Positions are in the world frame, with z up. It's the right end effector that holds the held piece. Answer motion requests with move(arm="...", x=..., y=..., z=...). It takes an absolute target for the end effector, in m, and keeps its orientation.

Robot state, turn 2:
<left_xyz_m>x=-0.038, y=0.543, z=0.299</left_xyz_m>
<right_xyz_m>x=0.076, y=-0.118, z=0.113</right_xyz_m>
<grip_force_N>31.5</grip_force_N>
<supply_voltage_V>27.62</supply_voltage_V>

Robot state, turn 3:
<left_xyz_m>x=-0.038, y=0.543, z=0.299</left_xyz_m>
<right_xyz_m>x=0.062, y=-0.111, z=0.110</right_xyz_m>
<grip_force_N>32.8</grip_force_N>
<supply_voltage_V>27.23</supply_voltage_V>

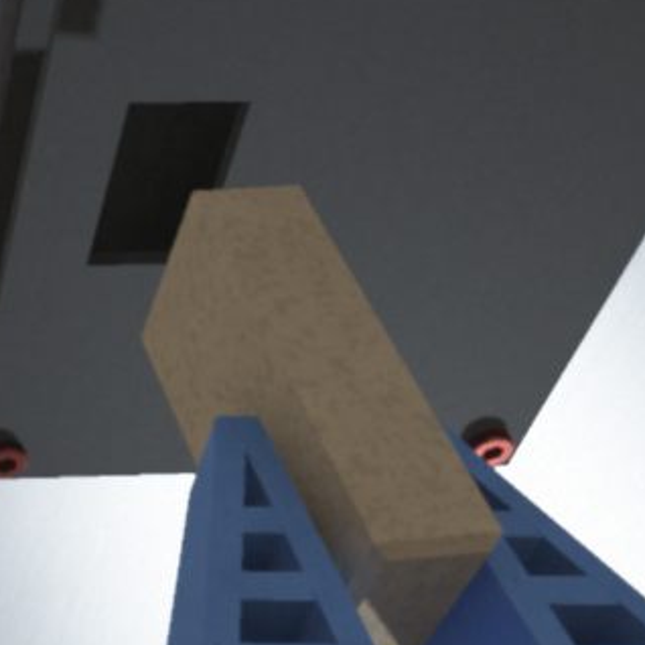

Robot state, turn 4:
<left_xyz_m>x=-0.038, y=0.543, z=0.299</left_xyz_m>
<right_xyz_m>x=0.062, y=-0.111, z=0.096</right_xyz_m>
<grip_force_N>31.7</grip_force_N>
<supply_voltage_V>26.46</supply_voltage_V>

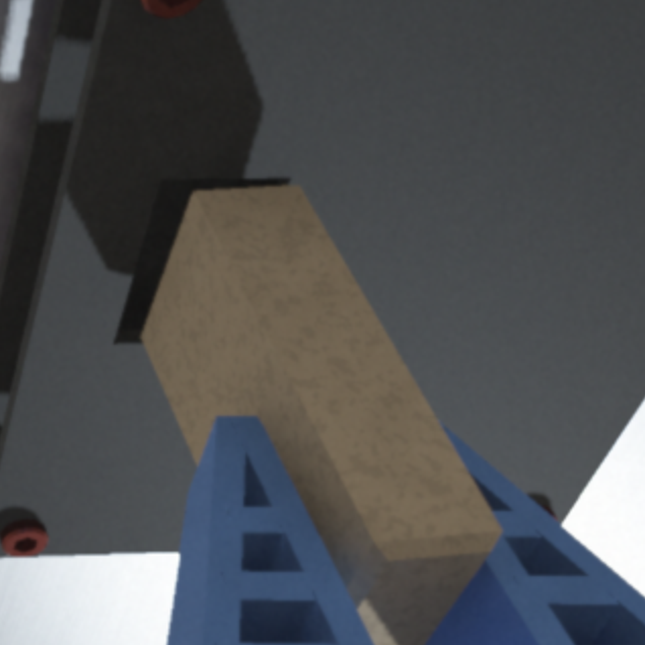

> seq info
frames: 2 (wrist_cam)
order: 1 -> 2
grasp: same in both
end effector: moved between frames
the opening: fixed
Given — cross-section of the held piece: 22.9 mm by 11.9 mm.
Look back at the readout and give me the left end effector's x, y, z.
x=-0.038, y=0.543, z=0.299
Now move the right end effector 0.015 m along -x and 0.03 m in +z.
move(arm="right", x=0.047, y=-0.111, z=0.126)
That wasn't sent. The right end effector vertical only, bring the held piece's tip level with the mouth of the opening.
move(arm="right", x=0.062, y=-0.111, z=0.093)
